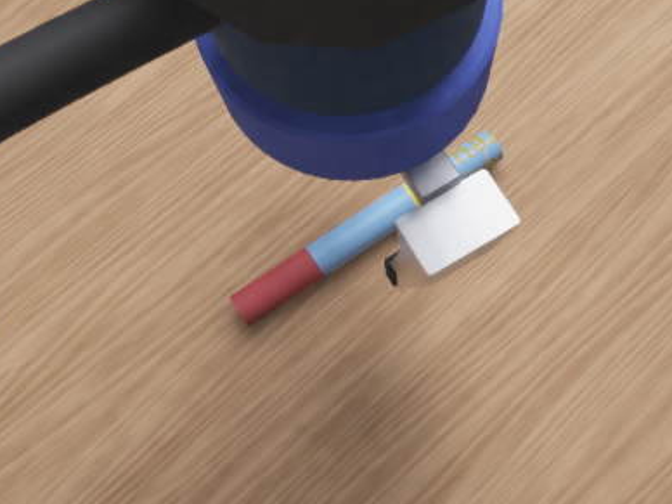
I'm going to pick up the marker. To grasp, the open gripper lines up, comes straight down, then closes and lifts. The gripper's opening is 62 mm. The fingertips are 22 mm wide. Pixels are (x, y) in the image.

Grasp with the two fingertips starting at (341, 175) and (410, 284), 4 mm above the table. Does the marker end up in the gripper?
Yes
